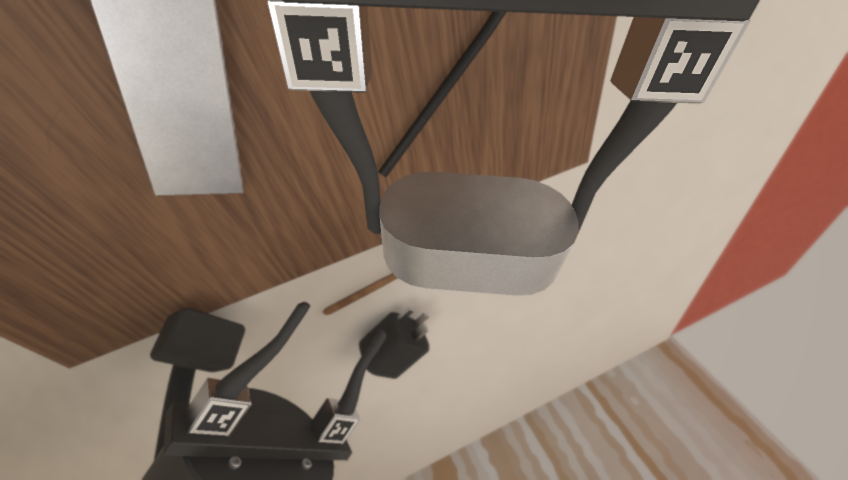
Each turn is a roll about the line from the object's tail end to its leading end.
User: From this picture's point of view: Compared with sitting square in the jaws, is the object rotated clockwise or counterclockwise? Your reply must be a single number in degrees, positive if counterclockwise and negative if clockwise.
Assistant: -4
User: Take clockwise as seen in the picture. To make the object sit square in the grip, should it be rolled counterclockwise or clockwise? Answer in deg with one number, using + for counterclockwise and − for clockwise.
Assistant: 4
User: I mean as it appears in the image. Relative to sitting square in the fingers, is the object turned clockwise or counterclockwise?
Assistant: Clockwise
